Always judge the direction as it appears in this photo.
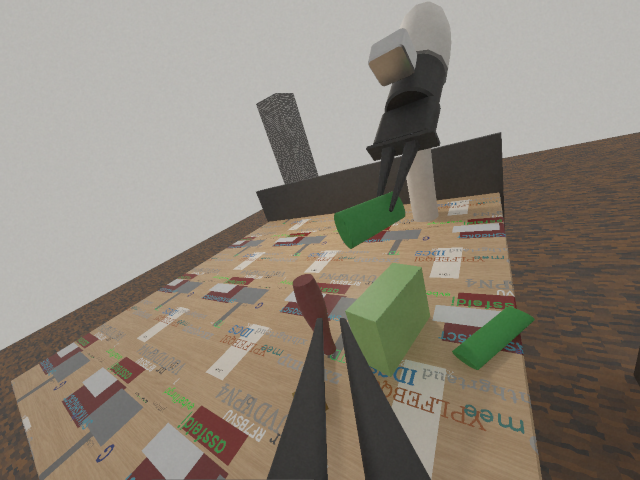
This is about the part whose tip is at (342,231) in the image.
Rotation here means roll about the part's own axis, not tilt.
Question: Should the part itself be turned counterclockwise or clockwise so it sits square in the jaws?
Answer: Clockwise
